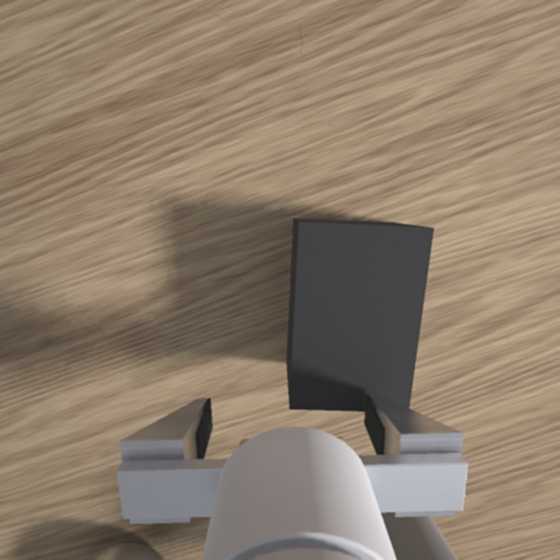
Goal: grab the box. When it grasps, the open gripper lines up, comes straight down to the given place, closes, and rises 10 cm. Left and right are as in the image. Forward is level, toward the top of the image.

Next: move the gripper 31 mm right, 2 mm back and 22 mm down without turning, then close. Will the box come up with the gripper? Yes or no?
Yes
